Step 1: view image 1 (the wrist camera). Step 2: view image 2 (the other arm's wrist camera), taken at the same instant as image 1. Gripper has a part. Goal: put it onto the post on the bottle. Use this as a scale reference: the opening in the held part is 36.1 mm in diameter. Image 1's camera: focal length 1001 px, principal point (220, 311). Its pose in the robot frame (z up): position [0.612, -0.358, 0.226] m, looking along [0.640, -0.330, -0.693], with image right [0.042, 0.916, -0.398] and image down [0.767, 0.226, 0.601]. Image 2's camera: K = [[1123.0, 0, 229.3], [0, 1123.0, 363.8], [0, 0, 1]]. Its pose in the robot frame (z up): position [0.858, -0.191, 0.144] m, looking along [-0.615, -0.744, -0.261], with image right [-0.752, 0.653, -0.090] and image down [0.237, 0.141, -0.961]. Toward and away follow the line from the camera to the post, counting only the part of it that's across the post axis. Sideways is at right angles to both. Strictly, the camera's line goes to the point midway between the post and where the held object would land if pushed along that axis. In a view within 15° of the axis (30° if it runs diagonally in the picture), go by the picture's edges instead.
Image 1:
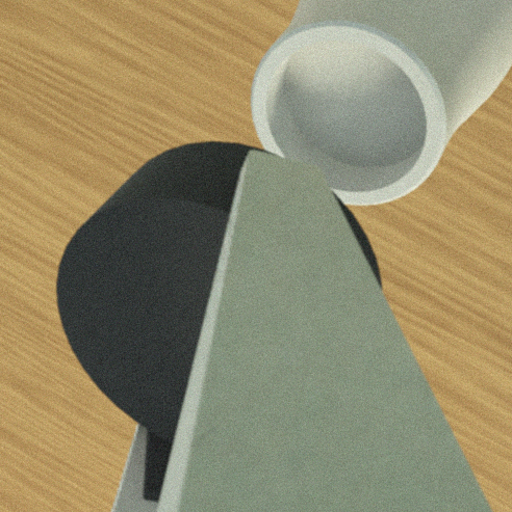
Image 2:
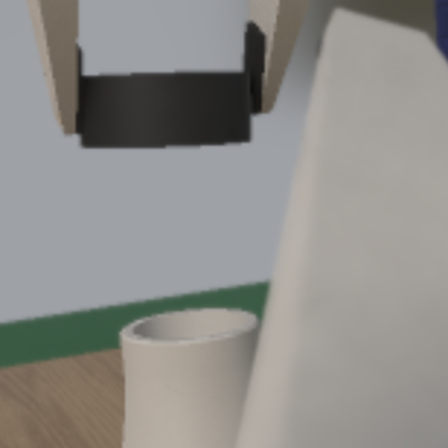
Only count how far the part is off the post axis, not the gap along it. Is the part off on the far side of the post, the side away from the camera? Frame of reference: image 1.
Yes

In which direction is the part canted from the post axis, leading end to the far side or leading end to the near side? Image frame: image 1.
Far side

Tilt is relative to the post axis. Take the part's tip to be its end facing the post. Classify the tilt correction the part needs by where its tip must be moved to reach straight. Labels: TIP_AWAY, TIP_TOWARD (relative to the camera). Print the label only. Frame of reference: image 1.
TIP_TOWARD
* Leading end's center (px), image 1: (241, 273)
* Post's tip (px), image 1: (343, 119)
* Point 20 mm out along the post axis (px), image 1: (302, 181)
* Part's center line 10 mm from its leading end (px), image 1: (212, 313)
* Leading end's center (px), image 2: (166, 144)
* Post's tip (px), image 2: (189, 324)
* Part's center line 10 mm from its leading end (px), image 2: (164, 99)
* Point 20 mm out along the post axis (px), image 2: (181, 242)
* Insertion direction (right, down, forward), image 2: [0.09, 0.96, 0.26]
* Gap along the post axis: 43 mm
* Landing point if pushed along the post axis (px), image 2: (184, 324)
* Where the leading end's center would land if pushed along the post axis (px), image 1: (340, 125)
